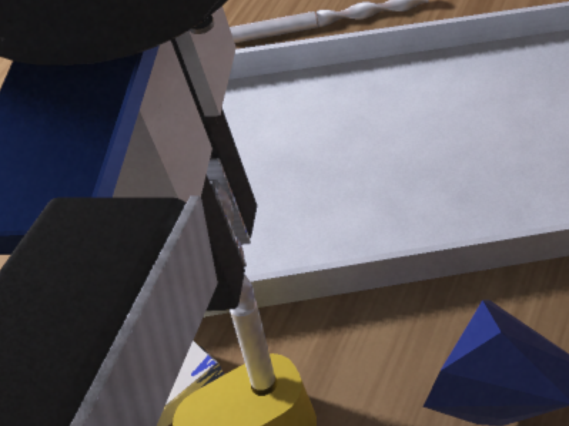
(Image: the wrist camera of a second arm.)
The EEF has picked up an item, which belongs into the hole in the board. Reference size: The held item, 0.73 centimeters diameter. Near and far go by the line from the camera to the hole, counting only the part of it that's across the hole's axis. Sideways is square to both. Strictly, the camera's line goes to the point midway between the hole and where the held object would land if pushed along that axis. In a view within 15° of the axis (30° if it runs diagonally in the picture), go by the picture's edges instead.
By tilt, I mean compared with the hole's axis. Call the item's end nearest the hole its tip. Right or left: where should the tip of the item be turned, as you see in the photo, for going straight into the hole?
right
